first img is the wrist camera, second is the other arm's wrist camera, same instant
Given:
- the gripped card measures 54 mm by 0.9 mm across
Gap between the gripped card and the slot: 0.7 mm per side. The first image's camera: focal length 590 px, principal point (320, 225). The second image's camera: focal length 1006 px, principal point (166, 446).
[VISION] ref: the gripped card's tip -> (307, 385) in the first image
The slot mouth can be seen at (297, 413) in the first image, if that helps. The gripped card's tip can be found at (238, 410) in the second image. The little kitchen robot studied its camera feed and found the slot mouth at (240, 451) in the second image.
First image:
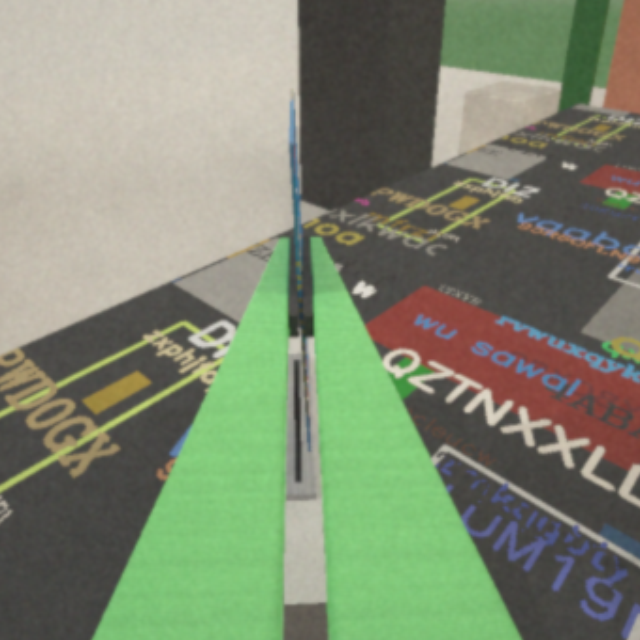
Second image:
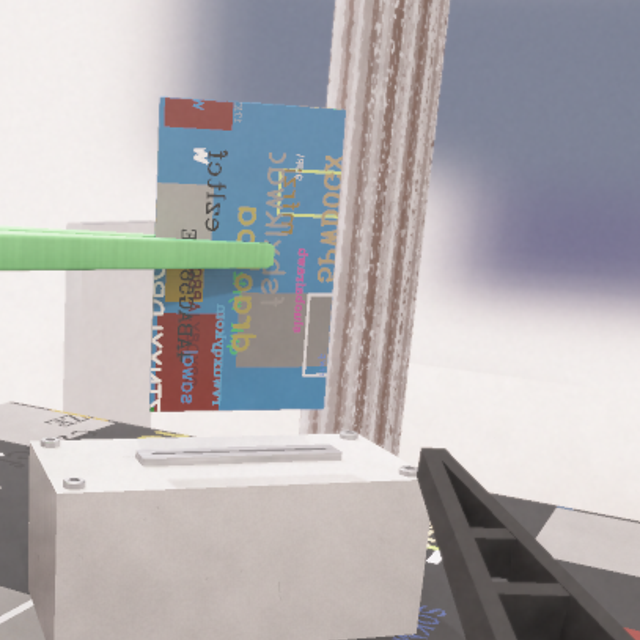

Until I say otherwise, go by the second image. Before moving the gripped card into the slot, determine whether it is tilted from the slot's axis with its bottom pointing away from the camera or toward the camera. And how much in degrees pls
Toward, 2°
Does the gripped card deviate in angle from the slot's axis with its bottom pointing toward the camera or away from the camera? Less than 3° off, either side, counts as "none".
none
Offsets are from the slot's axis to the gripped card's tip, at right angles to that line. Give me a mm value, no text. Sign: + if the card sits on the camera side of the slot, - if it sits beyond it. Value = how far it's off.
4
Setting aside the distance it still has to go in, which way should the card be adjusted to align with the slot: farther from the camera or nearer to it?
Farther
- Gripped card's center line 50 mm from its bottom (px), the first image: (299, 240)
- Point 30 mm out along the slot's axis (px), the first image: (296, 336)
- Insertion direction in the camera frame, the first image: [0.00, 0.91, 0.42]
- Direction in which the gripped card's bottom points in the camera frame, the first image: [0.04, 0.91, 0.42]
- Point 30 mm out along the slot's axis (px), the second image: (247, 352)
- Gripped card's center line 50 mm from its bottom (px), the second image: (247, 236)
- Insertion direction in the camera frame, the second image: [-0.05, 0.96, 0.26]
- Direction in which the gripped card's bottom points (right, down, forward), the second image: [-0.04, 0.97, 0.23]
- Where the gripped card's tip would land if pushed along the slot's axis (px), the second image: (235, 454)
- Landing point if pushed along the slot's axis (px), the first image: (308, 419)
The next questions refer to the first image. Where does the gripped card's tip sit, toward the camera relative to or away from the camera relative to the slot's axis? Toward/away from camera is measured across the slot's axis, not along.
Toward
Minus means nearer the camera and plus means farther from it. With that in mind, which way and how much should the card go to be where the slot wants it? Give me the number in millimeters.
+3 mm
